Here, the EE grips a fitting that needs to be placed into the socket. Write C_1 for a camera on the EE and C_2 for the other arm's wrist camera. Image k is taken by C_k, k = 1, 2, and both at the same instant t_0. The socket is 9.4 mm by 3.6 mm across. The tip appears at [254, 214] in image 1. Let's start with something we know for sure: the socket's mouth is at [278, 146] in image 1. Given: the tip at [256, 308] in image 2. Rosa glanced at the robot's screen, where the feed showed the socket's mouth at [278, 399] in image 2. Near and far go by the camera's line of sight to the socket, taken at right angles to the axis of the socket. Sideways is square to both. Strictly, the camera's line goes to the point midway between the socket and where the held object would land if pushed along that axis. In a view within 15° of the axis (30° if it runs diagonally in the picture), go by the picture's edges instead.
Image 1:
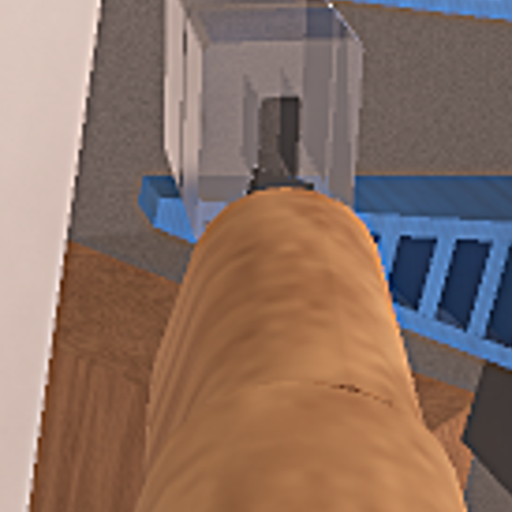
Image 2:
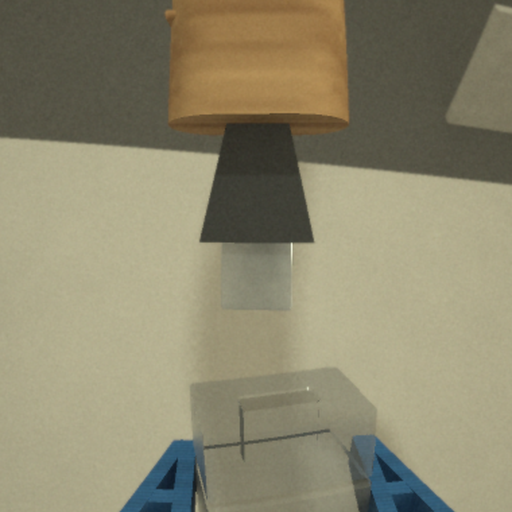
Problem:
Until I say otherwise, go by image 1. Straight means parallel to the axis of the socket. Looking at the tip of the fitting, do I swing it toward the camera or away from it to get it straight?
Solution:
Toward
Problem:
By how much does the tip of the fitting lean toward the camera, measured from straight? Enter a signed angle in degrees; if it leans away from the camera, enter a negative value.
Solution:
-8°
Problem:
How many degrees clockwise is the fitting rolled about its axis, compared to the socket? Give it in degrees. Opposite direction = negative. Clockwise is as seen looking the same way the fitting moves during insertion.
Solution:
+16
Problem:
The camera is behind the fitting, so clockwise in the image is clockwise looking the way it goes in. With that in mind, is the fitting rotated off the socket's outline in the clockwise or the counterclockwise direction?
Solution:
It's rotated off in the clockwise direction.
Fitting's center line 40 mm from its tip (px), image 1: [273, 455]
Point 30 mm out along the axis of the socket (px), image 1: [361, 305]
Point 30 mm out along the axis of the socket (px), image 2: [274, 150]
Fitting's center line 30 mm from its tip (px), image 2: [258, 70]
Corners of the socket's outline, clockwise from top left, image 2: [238, 397], [310, 387], [319, 400], [244, 410]
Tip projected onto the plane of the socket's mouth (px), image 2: [258, 386]
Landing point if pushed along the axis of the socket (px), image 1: [232, 163]
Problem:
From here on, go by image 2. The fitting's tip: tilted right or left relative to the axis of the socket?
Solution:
Left
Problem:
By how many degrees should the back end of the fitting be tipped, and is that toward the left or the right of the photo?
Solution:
2°, toward the left.
